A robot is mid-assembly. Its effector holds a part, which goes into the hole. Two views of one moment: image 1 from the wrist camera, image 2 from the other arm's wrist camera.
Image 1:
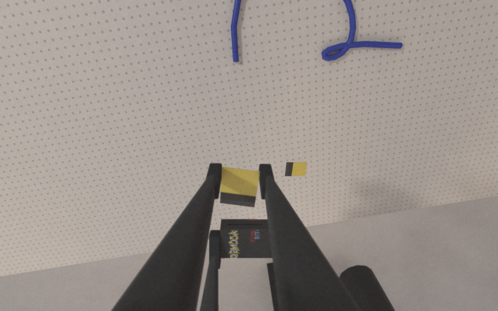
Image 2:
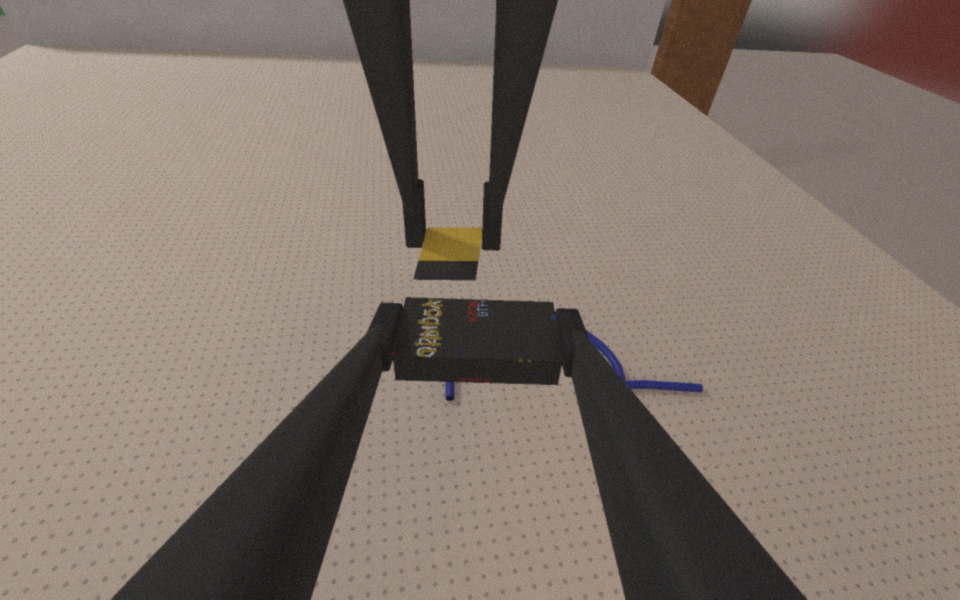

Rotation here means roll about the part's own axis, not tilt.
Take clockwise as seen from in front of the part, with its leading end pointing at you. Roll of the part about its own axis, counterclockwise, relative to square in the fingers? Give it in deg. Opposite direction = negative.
6
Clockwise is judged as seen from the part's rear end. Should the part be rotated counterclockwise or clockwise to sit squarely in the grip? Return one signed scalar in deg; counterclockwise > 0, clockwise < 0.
6
